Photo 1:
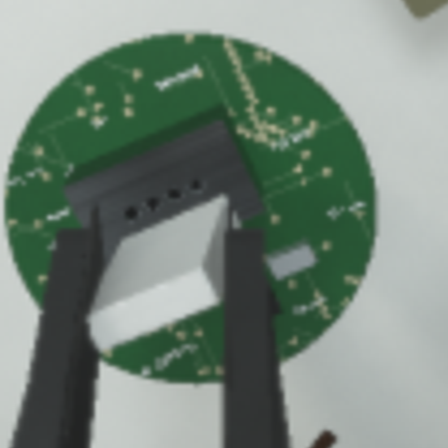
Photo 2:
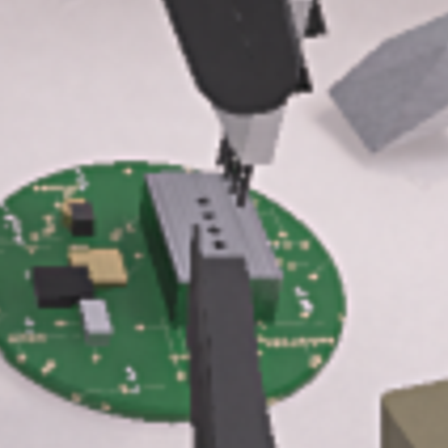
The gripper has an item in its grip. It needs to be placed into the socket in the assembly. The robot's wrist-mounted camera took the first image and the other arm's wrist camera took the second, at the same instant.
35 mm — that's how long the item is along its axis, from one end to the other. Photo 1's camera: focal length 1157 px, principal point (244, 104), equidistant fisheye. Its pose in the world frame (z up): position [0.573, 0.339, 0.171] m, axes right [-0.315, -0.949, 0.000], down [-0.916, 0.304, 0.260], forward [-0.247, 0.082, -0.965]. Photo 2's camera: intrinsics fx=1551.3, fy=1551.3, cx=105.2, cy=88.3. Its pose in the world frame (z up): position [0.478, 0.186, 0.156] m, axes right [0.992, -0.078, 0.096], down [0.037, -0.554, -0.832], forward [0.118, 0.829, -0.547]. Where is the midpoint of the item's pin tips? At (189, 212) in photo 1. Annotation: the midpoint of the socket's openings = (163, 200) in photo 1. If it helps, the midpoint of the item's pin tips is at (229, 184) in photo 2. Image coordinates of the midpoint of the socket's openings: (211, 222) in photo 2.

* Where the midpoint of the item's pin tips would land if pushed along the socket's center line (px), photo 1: (192, 186)

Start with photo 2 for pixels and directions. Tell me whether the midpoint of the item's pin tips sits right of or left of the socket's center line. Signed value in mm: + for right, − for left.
+1.8

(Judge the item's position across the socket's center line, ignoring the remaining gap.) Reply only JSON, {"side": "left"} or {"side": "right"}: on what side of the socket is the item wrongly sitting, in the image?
{"side": "right"}
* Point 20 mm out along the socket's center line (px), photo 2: (229, 113)
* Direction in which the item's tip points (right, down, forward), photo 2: [-0.15, 0.86, 0.48]
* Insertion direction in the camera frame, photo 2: [-0.10, 0.83, 0.55]
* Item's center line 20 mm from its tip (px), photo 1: (168, 264)
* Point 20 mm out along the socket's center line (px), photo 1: (153, 252)
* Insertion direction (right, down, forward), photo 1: [0.00, -0.26, 0.97]
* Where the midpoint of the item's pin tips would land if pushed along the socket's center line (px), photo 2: (219, 242)

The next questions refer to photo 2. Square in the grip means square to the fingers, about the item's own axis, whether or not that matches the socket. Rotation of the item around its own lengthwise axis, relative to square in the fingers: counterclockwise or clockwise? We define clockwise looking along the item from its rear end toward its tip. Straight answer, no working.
Counterclockwise

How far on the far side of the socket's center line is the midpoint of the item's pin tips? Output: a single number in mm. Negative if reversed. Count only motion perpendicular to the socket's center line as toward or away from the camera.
-4.4

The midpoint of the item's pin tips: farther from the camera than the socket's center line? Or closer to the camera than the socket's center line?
Closer

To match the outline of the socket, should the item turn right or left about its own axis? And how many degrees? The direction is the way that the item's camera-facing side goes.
1.8° left
